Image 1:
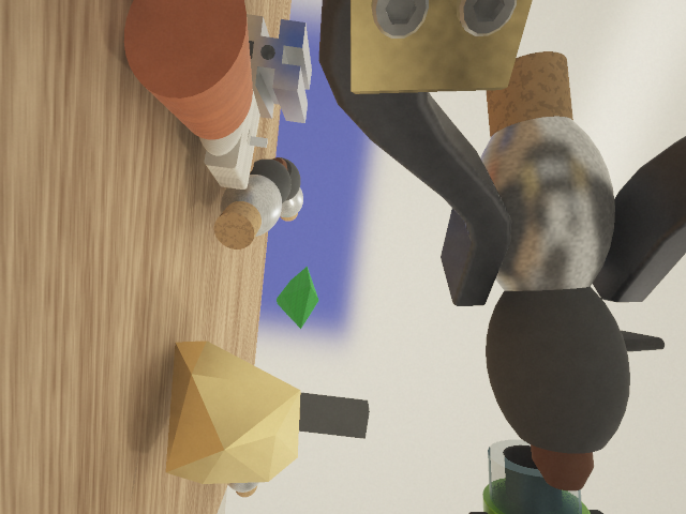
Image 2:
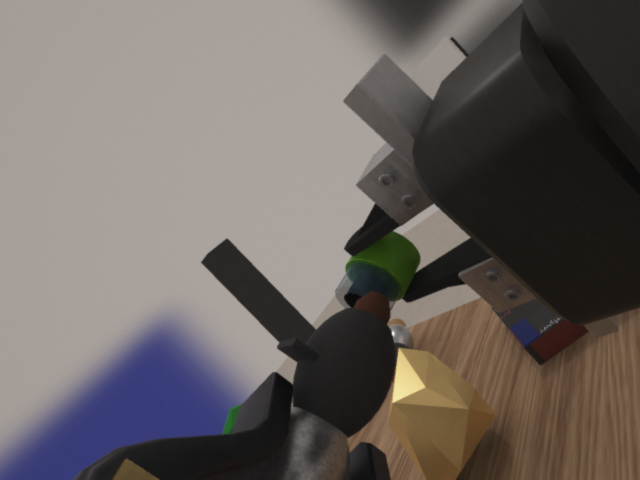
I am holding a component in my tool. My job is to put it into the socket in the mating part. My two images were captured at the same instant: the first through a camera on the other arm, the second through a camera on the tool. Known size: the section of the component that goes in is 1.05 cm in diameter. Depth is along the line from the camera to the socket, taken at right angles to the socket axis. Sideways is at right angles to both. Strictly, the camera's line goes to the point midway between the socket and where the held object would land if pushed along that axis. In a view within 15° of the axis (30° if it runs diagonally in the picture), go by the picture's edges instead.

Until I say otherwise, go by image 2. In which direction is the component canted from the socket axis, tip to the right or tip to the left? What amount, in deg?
Left, 3°
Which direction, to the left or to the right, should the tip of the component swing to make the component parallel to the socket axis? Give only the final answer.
Right
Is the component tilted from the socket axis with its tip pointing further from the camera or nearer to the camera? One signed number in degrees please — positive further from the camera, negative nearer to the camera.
-1
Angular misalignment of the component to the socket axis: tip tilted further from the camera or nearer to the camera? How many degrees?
Nearer, 1°
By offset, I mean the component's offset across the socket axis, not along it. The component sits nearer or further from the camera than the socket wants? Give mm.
Nearer, 11 mm.
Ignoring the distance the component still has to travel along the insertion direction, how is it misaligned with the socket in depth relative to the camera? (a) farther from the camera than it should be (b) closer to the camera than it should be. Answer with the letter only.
b
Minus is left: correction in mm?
-4 mm
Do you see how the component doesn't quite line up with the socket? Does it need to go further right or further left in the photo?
It needs to go further left.
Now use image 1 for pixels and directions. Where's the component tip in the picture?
(563, 481)
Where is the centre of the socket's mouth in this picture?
(531, 456)
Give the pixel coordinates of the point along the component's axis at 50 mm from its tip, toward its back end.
(539, 225)
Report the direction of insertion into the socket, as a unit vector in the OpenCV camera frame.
[0.02, 1.00, -0.05]
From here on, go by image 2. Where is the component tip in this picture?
(378, 298)
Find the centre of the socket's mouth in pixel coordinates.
(360, 305)
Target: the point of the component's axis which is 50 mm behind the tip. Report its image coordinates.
(294, 476)
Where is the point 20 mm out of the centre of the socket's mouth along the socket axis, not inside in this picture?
(330, 359)
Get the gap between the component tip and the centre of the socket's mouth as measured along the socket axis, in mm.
0 mm
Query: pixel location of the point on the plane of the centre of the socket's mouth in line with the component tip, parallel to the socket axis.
(379, 297)
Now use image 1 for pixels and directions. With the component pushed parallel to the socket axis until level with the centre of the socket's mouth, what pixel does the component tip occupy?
(564, 483)
